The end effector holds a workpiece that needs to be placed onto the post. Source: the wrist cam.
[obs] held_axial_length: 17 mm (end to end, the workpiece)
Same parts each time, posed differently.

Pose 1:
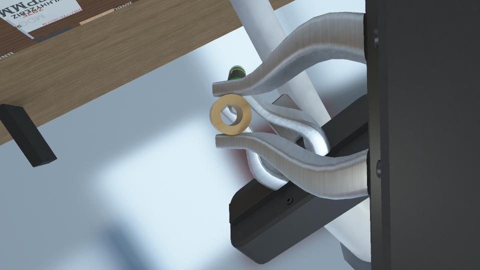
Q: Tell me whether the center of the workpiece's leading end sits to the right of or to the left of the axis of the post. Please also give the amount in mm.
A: 4 mm left
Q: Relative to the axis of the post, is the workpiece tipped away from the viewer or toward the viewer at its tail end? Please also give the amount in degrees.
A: 18.9 degrees toward
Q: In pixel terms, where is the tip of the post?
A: (236,108)

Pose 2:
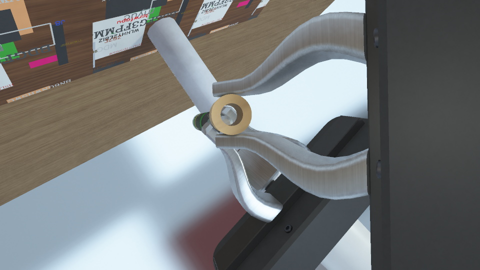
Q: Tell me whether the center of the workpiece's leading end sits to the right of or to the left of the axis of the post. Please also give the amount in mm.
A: 0 mm
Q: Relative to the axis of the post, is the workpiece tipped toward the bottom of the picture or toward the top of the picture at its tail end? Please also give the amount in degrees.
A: 0.0 degrees
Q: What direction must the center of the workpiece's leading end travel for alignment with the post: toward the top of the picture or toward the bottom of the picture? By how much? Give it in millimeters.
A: 4 mm down
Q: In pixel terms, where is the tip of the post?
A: (225,123)

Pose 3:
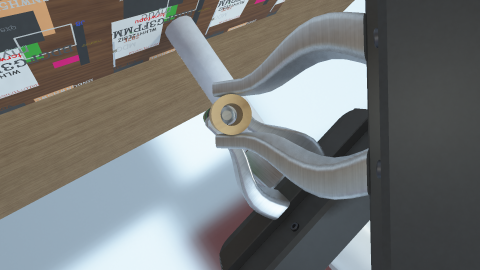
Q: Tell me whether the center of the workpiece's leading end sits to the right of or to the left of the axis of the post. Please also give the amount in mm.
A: 0 mm
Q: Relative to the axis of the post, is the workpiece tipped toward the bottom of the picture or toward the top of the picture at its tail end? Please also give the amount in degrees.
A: 0.0 degrees
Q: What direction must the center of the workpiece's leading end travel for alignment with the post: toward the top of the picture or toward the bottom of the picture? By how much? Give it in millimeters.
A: 0 mm
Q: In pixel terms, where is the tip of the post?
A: (226,115)

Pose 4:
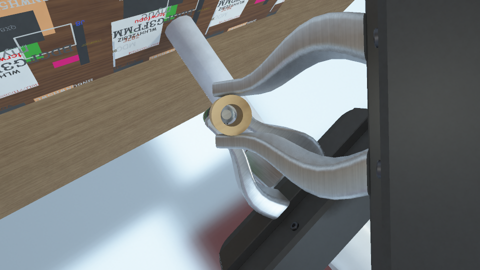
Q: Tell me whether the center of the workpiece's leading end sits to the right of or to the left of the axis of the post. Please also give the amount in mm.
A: 0 mm
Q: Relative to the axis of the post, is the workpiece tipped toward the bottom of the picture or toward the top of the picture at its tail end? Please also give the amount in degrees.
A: 2.0 degrees down
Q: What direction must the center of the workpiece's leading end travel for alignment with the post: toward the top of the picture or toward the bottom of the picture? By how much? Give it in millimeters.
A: 0 mm
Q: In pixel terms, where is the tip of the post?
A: (226,114)

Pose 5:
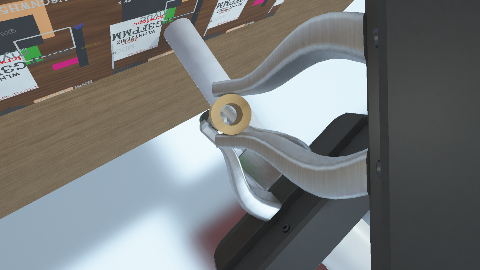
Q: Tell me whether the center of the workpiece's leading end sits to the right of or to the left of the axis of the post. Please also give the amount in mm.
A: 3 mm right
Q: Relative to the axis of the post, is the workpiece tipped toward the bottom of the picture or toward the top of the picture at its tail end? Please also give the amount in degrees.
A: 0.0 degrees
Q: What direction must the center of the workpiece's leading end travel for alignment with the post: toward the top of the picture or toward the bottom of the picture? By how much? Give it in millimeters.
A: 3 mm down
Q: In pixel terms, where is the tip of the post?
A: (219,121)

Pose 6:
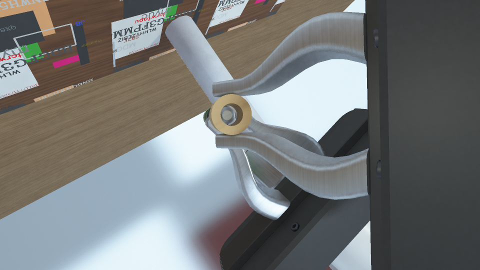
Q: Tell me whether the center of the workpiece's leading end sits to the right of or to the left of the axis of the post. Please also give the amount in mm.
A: 0 mm
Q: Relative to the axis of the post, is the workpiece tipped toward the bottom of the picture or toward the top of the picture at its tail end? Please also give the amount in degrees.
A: 0.0 degrees
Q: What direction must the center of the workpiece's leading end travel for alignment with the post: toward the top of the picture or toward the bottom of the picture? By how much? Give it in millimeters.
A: 0 mm
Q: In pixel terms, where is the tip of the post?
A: (227,115)

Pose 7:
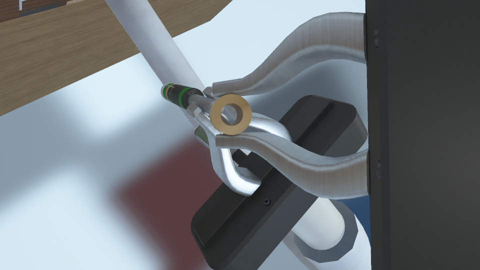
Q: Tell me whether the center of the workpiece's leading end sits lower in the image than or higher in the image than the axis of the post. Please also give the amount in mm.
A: 1 mm lower
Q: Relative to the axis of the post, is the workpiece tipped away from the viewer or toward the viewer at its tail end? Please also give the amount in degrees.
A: 18.6 degrees toward
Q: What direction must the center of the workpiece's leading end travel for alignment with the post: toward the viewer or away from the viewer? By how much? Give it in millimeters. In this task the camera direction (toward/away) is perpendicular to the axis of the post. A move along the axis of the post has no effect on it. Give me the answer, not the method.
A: 2 mm toward
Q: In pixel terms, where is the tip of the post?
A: (217,108)

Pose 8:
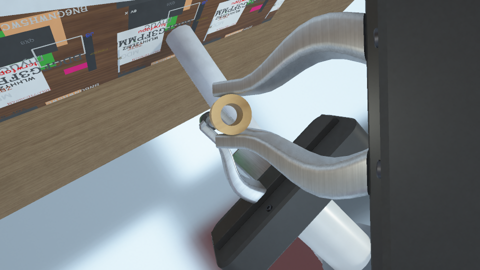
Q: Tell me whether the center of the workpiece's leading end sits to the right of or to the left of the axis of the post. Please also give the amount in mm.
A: 3 mm right
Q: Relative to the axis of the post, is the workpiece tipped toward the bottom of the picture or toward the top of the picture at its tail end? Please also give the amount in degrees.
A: 0.0 degrees
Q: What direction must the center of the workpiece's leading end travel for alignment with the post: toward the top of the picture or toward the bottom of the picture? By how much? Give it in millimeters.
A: 3 mm down
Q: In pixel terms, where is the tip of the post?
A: (215,121)
